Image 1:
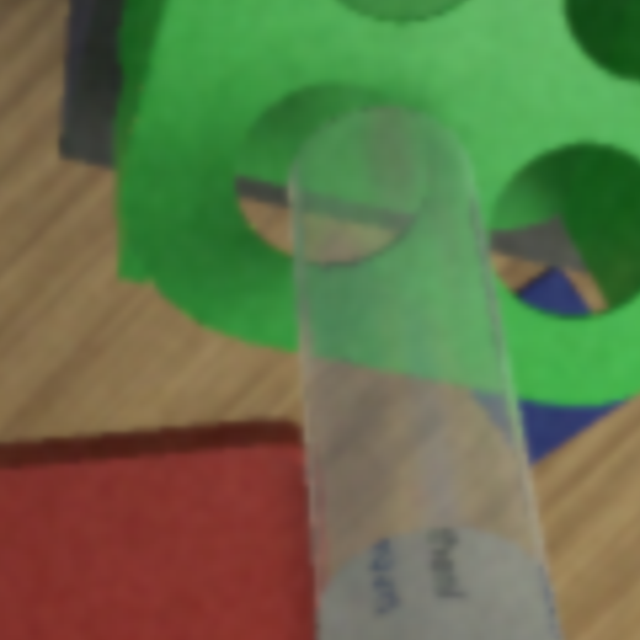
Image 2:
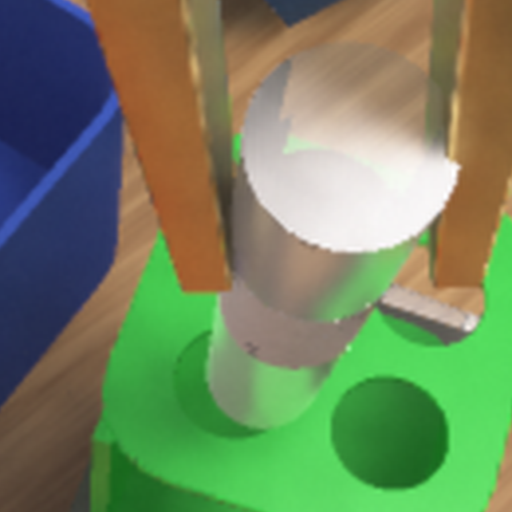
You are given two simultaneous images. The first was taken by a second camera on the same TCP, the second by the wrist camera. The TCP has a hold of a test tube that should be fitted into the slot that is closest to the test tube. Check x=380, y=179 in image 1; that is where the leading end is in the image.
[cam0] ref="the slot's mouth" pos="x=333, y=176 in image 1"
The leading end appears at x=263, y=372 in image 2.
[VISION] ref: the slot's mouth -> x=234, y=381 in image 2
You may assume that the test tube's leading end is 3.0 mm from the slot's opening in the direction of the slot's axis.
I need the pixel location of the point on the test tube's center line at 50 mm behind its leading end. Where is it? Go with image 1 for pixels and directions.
x=425, y=527
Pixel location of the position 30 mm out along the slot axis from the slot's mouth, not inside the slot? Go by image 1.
x=366, y=290
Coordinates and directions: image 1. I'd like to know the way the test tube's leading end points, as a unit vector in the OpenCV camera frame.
[-0.14, -0.58, 0.80]
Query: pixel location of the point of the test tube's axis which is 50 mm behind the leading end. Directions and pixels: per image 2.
x=287, y=310
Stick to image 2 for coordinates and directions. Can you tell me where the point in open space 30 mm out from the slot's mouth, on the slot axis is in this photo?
x=254, y=299
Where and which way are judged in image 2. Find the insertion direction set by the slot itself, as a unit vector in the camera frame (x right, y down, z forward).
[-0.15, 0.45, 0.88]
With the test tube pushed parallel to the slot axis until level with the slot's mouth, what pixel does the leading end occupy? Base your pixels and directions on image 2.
x=261, y=380
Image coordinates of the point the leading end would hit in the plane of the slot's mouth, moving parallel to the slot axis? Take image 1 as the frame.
x=377, y=169
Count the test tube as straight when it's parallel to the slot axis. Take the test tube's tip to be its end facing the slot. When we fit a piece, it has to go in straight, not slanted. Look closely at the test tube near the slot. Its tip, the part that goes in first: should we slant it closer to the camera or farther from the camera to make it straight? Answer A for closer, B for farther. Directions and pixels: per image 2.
A
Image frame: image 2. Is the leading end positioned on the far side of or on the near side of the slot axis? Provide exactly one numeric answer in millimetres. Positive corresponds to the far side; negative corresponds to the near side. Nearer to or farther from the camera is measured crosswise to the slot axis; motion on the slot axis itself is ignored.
1.4
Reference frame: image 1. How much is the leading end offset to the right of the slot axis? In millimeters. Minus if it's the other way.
4.3
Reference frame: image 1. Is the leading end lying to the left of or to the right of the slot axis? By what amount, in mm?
Right, 4.3 mm
